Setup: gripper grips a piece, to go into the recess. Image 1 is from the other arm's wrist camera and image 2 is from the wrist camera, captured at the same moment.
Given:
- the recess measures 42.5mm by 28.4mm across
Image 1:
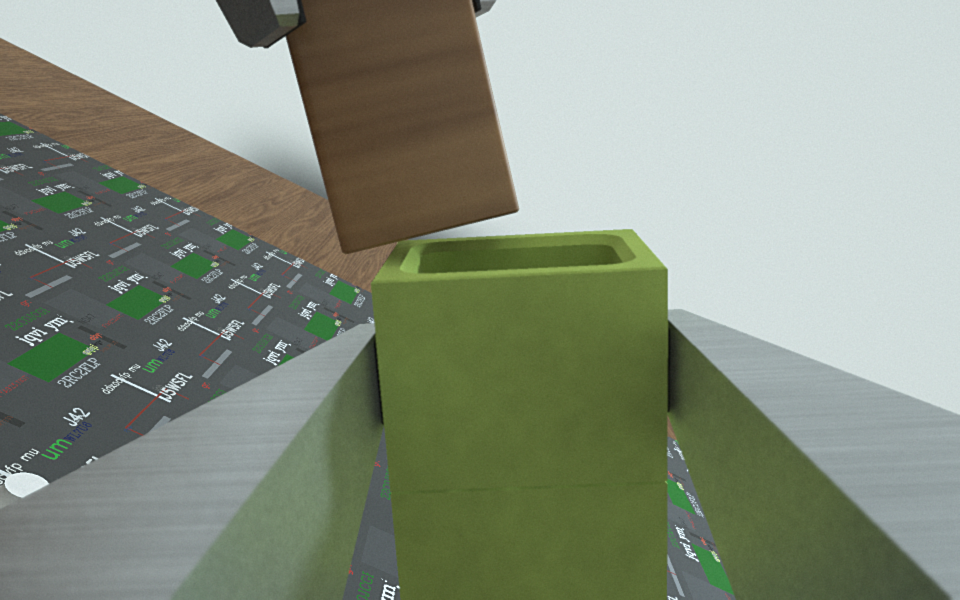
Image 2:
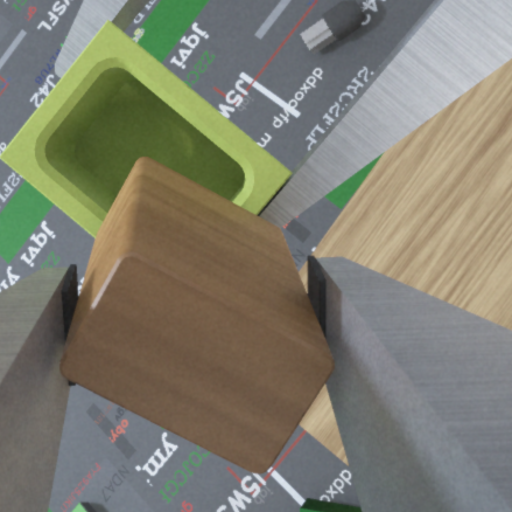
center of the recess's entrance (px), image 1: x=516, y=252
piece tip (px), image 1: x=429, y=231
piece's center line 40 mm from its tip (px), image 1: x=382, y=43
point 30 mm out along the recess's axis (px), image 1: x=509, y=104
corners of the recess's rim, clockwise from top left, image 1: x=421, y=244, x=610, y=234, x=629, y=261, x=407, y=272
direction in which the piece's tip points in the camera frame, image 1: [0.23, 0.96, 0.14]
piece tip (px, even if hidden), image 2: x=189, y=235
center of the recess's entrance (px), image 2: x=143, y=164
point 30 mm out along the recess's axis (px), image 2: x=127, y=166
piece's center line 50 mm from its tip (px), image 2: x=193, y=314
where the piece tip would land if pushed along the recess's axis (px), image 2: x=190, y=233
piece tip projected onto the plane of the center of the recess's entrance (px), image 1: x=430, y=251
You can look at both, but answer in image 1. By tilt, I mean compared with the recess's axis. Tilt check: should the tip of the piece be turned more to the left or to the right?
left
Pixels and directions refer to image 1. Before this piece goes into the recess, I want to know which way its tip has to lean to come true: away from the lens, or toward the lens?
Away from the lens
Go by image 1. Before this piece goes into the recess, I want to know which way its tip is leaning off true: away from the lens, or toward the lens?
Toward the lens
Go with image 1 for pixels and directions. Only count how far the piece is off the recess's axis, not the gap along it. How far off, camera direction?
6.2 mm too far from the camera.
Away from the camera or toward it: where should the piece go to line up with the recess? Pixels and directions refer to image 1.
Toward it
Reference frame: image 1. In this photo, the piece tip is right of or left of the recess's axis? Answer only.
left
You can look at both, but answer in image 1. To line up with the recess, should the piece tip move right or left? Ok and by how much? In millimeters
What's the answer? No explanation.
right, 18.2 mm
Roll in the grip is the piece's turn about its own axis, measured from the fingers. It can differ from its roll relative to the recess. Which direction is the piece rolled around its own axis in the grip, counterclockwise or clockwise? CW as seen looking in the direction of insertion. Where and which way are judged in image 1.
clockwise
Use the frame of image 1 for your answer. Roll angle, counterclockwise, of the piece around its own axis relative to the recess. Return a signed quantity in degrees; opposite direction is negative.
10.4
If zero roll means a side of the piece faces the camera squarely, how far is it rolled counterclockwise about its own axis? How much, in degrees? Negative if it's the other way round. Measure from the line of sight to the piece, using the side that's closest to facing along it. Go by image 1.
3.6
